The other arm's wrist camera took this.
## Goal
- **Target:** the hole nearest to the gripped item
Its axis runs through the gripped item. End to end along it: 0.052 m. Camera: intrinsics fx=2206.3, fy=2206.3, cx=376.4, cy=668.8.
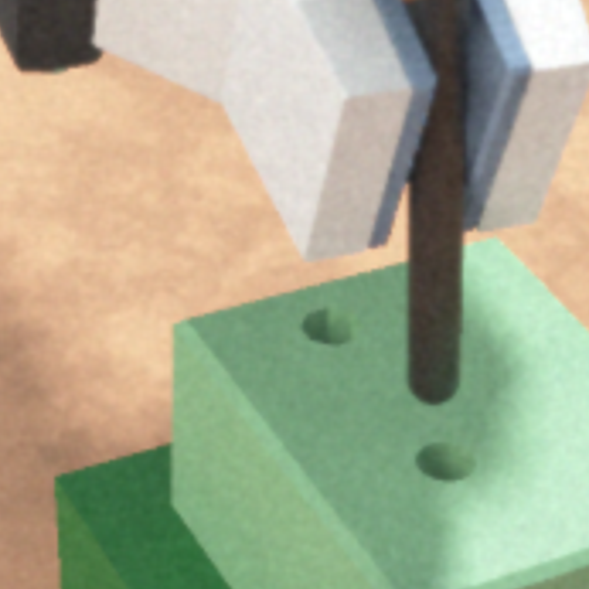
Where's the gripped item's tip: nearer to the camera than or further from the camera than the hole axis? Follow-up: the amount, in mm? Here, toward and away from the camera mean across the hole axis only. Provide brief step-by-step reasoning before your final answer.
Lower end at [433, 398], hole at [445, 461]
Gap along the axis ≈ 6.6 mm
Pushed straight in, it lands at [428, 453]
Its miss has a component of 6.2 px further from the camera
Scale that way ≈ 6.78 px/mm
Offset = 6.2 / 6.78 = 0.9 mm
Answer: further, 0.9 mm
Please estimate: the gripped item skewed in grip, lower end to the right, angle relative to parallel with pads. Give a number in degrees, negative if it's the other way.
4
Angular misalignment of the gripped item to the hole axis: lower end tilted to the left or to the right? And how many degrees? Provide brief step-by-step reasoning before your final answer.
Lower end at [433, 398]
30 mm back along its center line: [436, 115]
If it were straight, that would be at [461, 110]
The difference has a component of 24.4 px to the left
At about 12.16 px/mm, that's 24.4 / 12.16 = 2.0 mm
Its rear end leans asin(2.0 / 30) = 4° that way, so its lower end points to the right
Answer: right, 4°
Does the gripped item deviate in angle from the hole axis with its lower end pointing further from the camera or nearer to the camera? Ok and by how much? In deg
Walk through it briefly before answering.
Lower end at [433, 398]
30 mm back along its center line: [436, 115]
If it were straight, that would be at [461, 110]
The difference has a component of 7.3 px nearer to the camera
At about 6.41 px/mm, that's 7.3 / 6.41 = 1.1 mm
Its rear end leans asin(1.1 / 30) = 2° that way, so its lower end points further from the camera
Answer: further, 2°
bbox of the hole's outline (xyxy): [415, 442, 475, 481]
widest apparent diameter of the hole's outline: 61 px
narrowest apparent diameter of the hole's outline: 39 px
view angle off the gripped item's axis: 50°
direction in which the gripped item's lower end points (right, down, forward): [0.01, 0.68, 0.73]
